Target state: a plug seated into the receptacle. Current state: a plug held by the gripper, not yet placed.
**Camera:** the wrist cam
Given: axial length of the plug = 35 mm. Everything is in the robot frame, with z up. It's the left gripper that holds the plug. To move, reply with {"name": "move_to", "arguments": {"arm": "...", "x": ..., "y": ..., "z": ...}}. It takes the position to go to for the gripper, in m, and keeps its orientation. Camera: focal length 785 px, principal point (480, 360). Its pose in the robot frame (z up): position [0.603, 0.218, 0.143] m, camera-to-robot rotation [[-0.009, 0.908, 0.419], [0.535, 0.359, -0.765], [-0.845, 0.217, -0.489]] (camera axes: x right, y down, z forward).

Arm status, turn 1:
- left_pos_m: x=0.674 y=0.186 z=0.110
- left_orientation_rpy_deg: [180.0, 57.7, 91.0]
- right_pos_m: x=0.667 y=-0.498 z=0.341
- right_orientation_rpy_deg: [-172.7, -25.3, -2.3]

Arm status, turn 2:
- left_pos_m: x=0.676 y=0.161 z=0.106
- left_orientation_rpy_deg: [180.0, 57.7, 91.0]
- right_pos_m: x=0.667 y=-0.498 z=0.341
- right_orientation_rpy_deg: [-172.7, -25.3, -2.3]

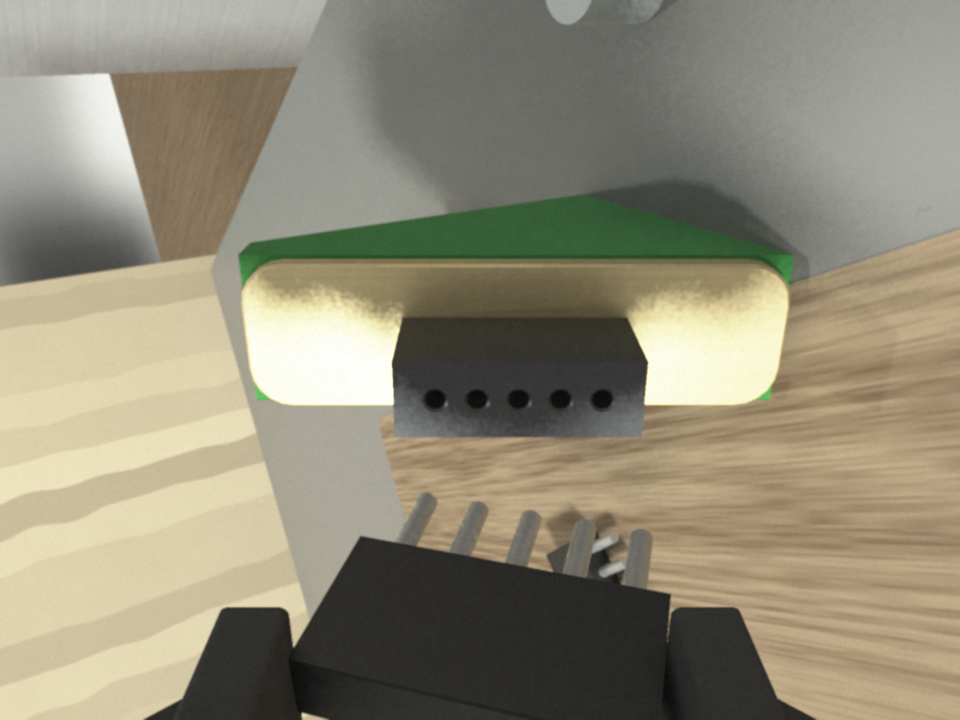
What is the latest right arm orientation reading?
[-172.7, -25.3, -2.3]
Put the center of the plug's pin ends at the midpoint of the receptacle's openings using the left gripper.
{"name": "move_to", "arguments": {"arm": "left", "x": 0.677, "y": 0.129, "z": 0.086}}
